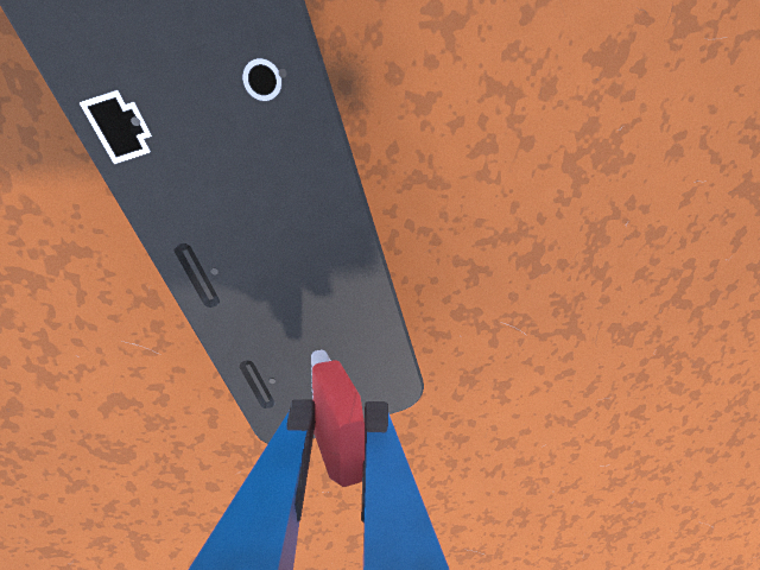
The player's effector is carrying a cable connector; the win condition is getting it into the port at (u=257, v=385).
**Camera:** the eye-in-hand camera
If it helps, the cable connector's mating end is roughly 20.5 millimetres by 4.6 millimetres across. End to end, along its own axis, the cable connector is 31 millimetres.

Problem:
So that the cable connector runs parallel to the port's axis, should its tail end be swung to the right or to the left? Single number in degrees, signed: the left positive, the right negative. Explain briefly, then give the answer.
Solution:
Tip at [319, 382]
30 mm back along its center line: [350, 450]
If it were straight, that would be at [316, 469]
The difference has a component of 30.2 px to the right
At about 4.56 px/mm, that's 30.2 / 4.56 = 6.6 mm
Its tail end leans asin(6.6 / 30) = 13° that way, so its tip points to the left
So: +13
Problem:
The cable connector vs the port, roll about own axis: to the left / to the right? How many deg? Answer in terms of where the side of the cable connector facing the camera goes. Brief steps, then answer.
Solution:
Across its tip, its midline runs from [311, 383] to [327, 381]
Matched to the port, that would run from [312, 386] to [326, 378]
So it's rolled about 20° to the right
So: Right, 20°
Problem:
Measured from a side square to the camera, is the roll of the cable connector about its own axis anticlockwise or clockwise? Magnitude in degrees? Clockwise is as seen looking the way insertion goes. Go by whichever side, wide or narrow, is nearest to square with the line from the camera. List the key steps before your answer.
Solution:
Across its tip, its midline runs from [311, 383] to [327, 381]
Square to the camera, that would run from [312, 386] to [326, 378]
So it's rolled about 20° clockwise
So: Clockwise, 20°
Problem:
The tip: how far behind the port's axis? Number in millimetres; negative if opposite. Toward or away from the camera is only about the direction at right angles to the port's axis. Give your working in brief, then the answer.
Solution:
Tip at [319, 382], port at [257, 385]
Gap along the axis ≈ 18.1 mm
Pushed straight in, it lands at [320, 347]
Its miss has a component of 44.4 px toward the viewer
Scale that way ≈ 2.51 px/mm
Offset = 44.4 / 2.51 = 17.7 mm
So: -17.7
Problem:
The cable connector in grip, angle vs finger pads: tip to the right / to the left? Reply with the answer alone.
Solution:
Left
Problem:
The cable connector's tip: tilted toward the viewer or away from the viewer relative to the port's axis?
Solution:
Away
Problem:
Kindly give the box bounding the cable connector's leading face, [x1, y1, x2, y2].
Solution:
[310, 349, 327, 413]
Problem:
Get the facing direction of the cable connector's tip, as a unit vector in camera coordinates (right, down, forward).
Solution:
[-0.37, -0.28, 0.89]
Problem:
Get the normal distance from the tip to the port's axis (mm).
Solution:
25.5 mm
